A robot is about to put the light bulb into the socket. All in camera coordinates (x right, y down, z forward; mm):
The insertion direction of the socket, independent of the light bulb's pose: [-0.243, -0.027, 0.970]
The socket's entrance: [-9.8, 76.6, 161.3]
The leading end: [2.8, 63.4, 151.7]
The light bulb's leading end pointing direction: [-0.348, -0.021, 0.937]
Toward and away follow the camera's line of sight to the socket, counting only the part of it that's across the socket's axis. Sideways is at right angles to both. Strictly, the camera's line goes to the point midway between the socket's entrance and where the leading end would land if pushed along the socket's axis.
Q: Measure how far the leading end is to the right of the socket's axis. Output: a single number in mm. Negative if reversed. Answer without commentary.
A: 15
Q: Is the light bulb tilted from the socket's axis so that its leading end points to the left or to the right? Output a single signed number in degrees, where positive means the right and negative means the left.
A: -5.8
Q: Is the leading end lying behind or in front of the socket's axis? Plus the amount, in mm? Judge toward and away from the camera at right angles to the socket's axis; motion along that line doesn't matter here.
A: In front, 8 mm
